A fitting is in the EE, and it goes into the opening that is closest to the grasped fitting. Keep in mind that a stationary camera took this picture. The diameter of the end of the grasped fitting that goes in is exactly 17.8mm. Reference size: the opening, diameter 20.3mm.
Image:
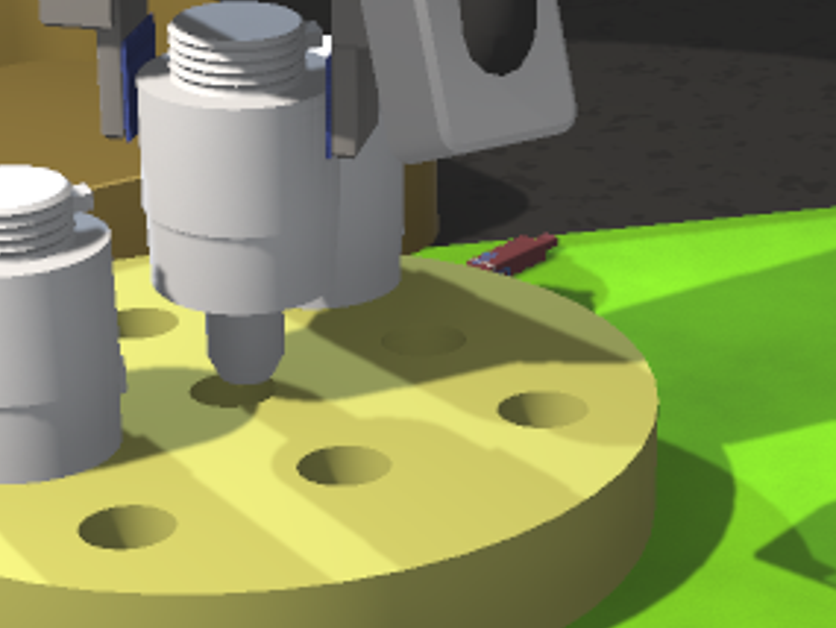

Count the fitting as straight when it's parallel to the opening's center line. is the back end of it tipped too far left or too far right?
right
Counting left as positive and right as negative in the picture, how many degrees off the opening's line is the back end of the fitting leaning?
-2°
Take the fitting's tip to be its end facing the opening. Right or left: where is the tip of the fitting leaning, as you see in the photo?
left
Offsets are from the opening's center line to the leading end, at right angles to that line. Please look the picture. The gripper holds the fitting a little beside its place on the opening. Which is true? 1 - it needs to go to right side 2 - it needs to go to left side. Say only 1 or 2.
2
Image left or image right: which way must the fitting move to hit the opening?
Image left
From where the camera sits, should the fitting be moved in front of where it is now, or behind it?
in front
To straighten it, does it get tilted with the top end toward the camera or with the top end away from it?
Top away
